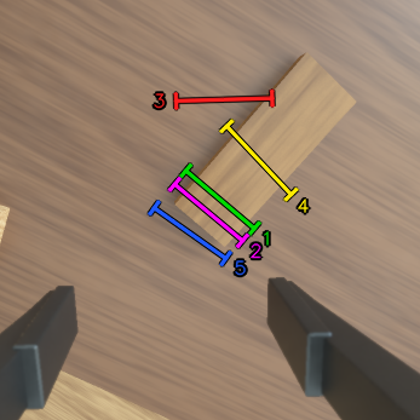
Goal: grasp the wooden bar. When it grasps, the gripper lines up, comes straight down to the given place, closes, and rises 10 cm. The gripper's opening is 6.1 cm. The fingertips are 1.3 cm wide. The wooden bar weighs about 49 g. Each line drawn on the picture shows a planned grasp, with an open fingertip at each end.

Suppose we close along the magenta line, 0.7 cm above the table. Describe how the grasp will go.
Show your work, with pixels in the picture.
Open fingertips: [174, 184] and [242, 240]
Way in: clear.
The fingers overlap it by 0.8 cm from their tips.
Width at the pads: 4.4 cm
Once gripped, the pads press on it head-on.
Weight: about 49 g
Center of mass: [261, 153], 5.2 cm horizontally from the middle of where it's gripped
The pads can hold that.
Answer: It's held firmly, and lifts cleanly.
